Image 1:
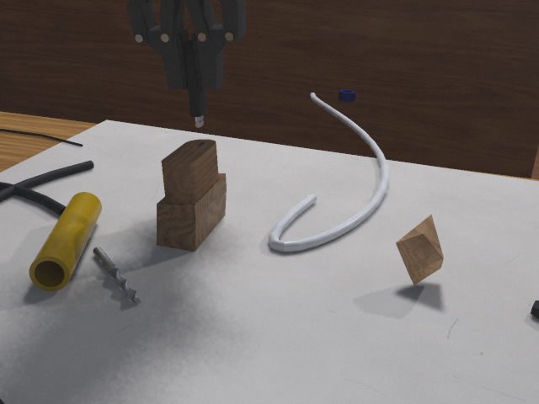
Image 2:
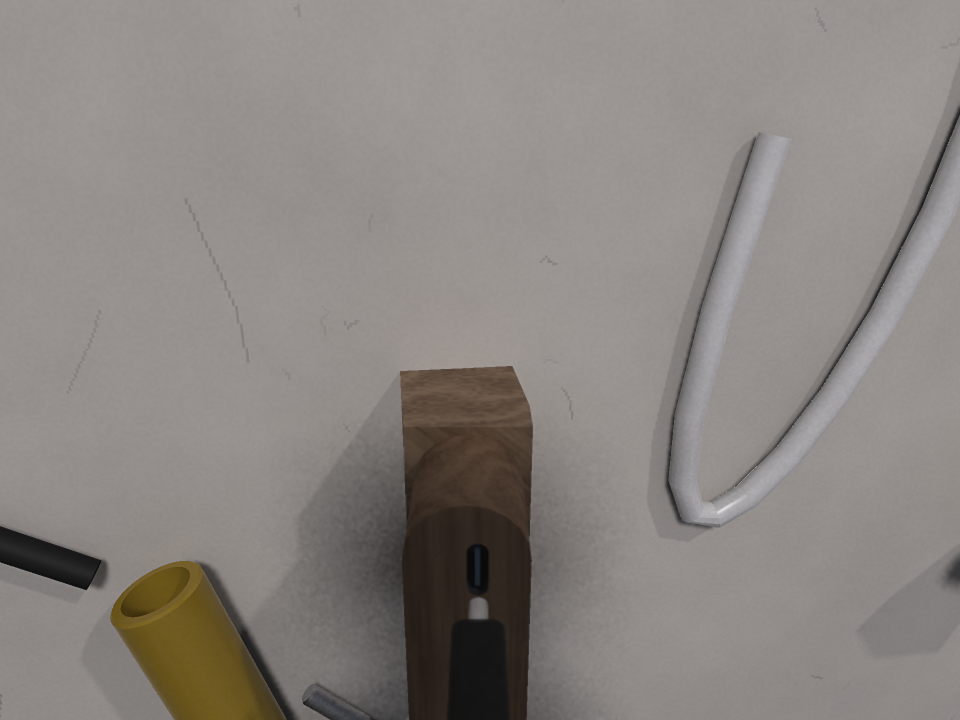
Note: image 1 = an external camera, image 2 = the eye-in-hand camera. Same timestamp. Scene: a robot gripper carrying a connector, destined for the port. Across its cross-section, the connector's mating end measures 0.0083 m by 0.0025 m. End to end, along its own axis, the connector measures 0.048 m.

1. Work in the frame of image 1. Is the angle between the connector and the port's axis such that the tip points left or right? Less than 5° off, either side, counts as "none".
none

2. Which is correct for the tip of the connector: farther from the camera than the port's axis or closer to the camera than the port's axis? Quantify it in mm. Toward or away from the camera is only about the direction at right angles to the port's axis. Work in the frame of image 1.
closer, 0.2 mm
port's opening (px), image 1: x=201, y=144
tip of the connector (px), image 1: x=200, y=126
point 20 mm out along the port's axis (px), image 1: x=198, y=110
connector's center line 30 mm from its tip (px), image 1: x=195, y=73
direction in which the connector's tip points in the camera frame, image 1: [0.05, 0.94, 0.35]
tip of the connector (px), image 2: x=478, y=621
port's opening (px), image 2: x=477, y=570
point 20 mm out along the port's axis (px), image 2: x=477, y=675
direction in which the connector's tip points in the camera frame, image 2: [0.00, -0.37, 0.93]
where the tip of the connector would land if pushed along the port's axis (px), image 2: x=478, y=571
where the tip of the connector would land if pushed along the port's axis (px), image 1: x=201, y=144

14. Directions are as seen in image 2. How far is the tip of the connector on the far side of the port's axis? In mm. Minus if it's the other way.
0.2
